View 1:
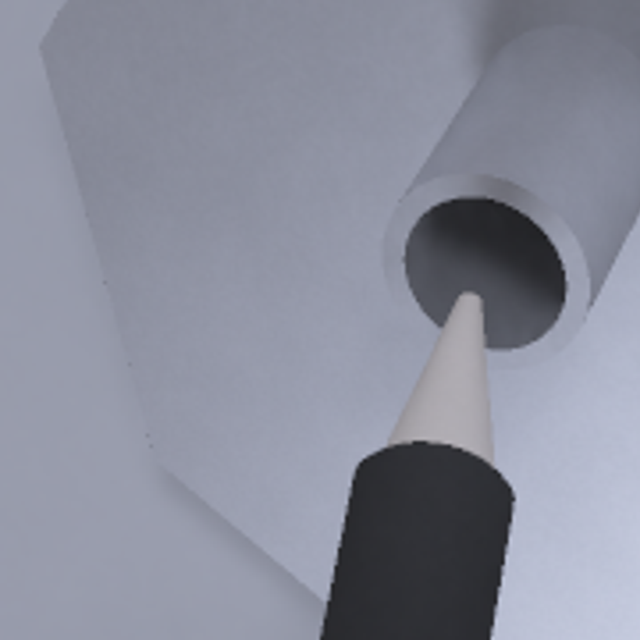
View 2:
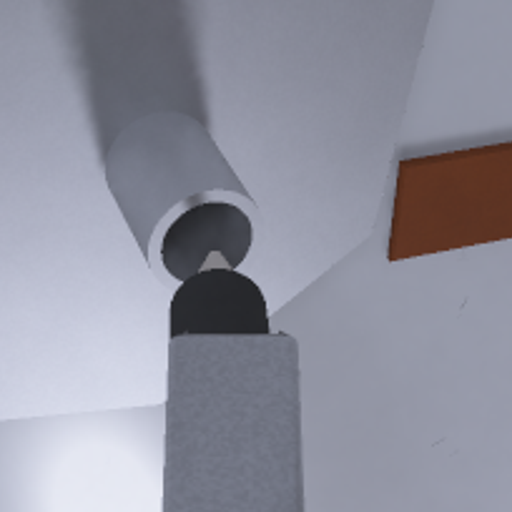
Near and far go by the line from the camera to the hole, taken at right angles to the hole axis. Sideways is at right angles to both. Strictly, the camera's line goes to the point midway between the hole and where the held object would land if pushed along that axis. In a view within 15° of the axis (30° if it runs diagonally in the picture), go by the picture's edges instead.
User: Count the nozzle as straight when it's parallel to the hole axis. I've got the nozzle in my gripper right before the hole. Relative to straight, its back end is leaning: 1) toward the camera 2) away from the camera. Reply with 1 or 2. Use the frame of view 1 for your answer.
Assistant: 2

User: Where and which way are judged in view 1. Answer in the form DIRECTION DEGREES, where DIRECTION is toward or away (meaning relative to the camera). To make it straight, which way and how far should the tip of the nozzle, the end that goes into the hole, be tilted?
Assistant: away 12.8

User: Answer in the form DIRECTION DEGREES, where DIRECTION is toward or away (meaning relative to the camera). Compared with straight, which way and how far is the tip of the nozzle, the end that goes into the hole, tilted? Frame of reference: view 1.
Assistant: toward 12.8

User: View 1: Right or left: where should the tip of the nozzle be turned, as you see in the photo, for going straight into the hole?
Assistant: right
